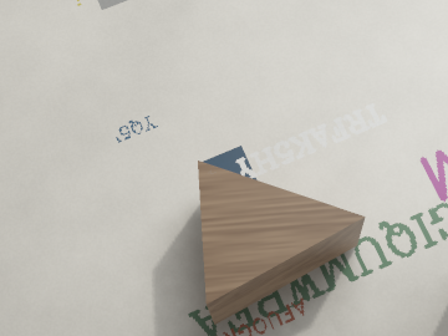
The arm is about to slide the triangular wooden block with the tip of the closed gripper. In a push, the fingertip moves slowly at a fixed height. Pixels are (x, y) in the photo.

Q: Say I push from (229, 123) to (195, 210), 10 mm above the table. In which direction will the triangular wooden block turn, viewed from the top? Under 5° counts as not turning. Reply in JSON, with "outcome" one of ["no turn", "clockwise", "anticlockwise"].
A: {"outcome": "anticlockwise"}

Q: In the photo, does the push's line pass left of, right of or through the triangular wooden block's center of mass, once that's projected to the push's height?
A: Left of it

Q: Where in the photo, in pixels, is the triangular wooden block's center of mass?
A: (258, 240)

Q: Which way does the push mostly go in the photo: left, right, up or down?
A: down
